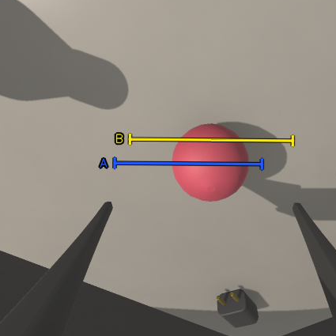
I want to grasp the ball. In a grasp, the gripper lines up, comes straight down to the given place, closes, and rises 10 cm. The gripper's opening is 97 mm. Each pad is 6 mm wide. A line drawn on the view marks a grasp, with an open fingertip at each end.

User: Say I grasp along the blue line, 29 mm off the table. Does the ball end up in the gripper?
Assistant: Yes
